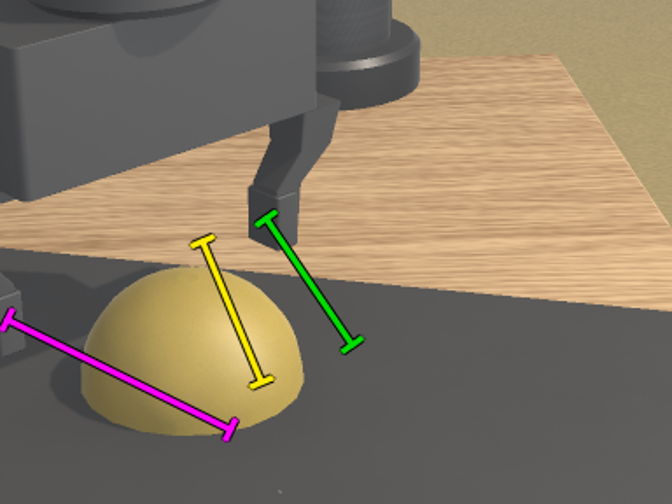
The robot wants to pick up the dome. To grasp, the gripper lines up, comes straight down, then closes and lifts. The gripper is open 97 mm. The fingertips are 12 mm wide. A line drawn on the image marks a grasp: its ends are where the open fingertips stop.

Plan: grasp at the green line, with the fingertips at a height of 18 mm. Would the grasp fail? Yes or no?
Yes
